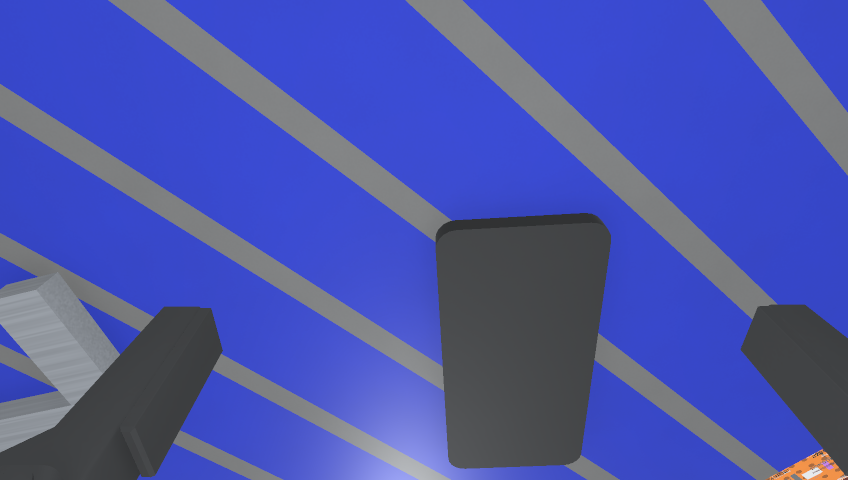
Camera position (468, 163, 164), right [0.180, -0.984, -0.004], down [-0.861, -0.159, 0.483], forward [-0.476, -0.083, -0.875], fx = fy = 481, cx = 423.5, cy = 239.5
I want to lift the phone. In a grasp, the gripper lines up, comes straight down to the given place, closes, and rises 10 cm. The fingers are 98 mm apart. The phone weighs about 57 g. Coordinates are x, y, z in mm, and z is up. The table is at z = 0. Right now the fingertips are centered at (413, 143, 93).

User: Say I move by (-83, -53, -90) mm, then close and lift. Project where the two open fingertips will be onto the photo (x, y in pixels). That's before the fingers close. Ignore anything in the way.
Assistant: (423, 358) and (645, 358)

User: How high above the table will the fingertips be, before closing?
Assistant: 3 mm

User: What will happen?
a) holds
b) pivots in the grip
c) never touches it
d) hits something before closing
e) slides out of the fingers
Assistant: a

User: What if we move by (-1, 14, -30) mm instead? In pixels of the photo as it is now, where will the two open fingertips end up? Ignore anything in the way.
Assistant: (205, 242) and (614, 241)

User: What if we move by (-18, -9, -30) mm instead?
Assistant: (299, 310) and (677, 309)

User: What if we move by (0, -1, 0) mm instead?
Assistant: (224, 329) and (752, 328)

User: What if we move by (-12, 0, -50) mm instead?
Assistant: (284, 250) and (624, 249)

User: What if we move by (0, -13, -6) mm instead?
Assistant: (295, 320) and (791, 318)

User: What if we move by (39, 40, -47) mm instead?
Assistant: (110, 37) and (544, 34)

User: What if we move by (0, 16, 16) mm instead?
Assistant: (73, 381) and (713, 380)
